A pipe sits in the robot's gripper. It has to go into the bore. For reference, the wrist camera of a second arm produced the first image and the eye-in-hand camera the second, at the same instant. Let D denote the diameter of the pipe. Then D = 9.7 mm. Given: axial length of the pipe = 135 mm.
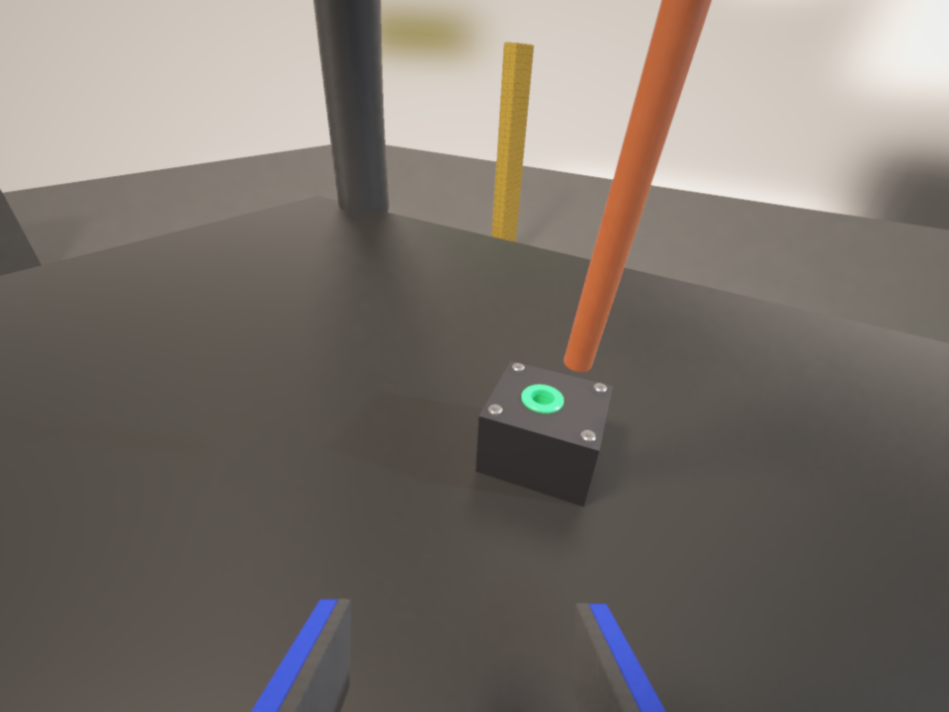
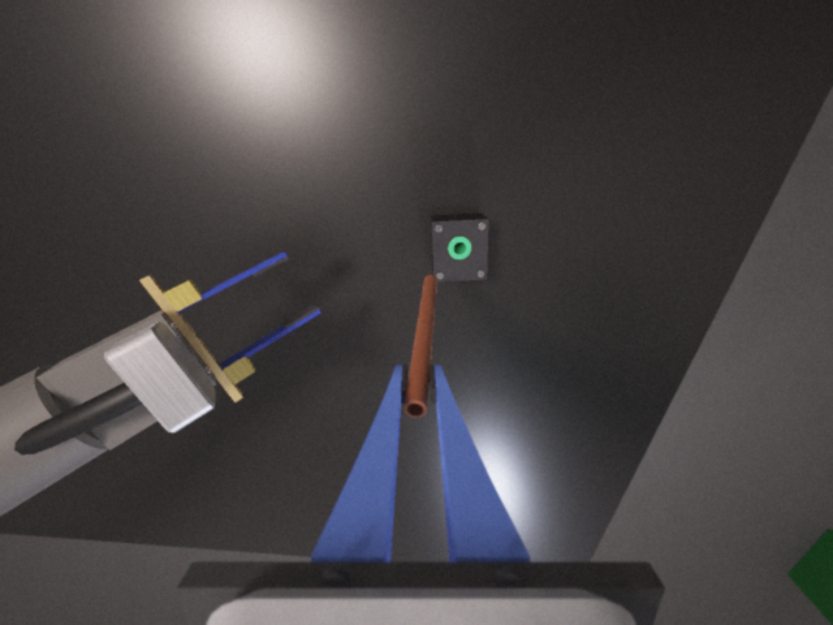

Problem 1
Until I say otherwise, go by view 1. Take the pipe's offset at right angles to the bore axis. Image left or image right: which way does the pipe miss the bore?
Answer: Image right
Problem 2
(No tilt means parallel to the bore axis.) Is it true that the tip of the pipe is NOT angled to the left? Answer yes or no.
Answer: no
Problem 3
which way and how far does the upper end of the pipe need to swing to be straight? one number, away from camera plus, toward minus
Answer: +5°
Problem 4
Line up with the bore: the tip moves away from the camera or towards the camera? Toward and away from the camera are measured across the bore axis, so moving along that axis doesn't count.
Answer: Away
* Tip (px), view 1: (577, 362)
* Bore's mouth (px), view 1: (542, 397)
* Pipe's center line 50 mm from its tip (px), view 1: (618, 225)
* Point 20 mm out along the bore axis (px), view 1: (548, 360)
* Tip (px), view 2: (430, 280)
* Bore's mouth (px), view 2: (459, 248)
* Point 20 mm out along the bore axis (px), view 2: (462, 254)
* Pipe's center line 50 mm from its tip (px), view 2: (426, 312)
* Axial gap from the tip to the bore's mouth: 39.5 mm
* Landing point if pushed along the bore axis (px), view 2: (429, 266)
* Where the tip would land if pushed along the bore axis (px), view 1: (561, 444)
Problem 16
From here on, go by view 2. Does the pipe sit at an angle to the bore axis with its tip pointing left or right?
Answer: Right
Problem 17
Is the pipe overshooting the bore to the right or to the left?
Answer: left
